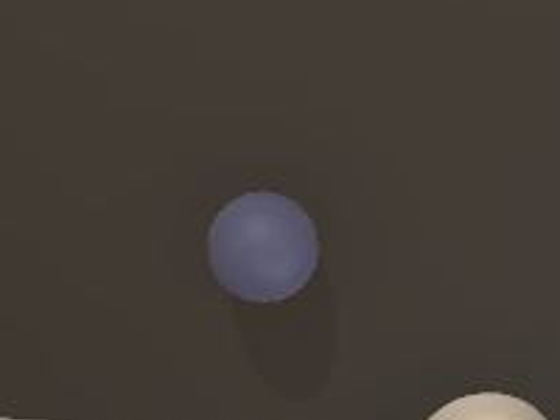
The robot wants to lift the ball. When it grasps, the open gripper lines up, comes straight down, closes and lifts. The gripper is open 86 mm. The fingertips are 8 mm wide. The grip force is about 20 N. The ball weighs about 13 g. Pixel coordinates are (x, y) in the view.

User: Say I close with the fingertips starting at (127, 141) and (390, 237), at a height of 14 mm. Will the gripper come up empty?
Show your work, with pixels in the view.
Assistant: Way in: clear.
The fingers overlap it by 15 mm from their tips.
They only catch its edge, so the first finger pushes it aside.
Answer: Yes
